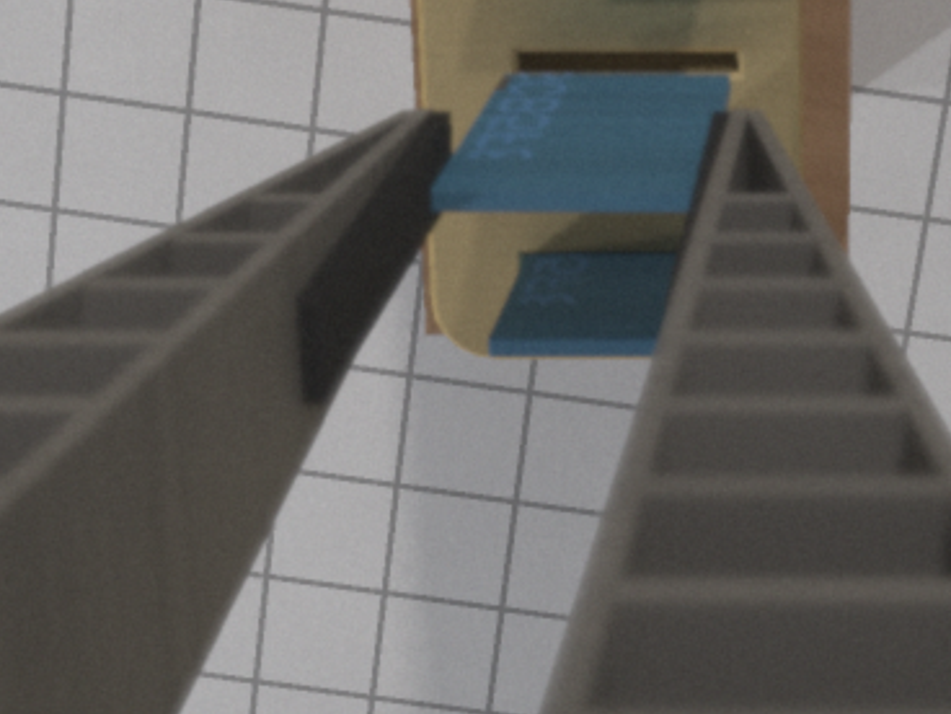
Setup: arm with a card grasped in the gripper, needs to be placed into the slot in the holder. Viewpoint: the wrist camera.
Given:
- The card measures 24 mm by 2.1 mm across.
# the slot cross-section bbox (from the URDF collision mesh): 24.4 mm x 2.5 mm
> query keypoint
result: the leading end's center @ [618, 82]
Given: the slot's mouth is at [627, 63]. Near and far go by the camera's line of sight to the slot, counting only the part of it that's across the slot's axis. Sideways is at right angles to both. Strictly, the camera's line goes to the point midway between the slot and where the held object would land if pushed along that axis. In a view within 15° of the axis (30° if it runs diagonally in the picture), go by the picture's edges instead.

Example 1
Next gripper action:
It's lined up and straight, so push it straight in.
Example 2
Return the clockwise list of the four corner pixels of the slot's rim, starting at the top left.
[516, 53], [737, 53], [738, 74], [516, 74]
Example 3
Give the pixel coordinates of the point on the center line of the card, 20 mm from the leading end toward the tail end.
[589, 151]
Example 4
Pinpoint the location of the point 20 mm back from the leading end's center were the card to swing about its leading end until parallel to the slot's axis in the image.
[588, 151]
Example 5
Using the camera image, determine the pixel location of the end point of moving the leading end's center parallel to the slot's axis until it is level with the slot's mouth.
[626, 64]
